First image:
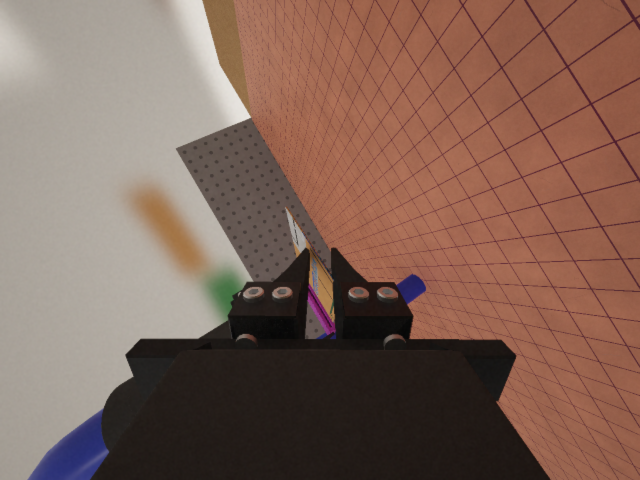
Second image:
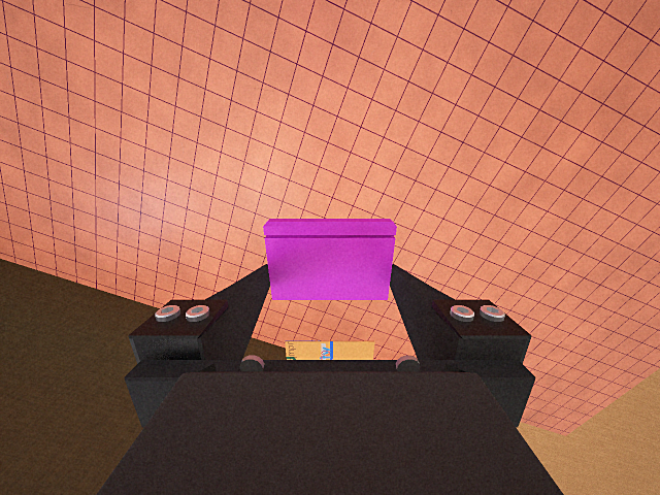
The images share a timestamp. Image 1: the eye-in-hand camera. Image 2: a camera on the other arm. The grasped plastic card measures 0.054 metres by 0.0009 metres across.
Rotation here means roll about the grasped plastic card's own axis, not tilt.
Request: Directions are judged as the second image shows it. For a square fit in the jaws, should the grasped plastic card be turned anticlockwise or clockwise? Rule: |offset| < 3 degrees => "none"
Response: Anticlockwise
